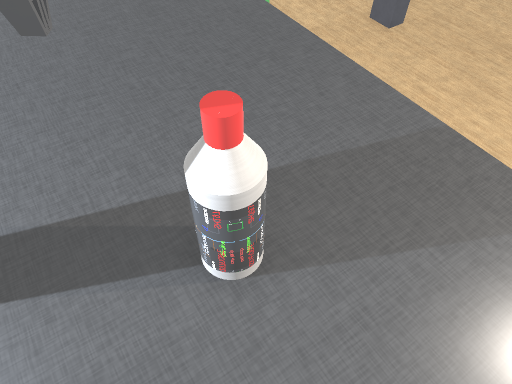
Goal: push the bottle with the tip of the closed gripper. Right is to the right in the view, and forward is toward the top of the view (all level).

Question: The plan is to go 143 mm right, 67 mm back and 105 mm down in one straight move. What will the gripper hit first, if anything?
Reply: The bottle
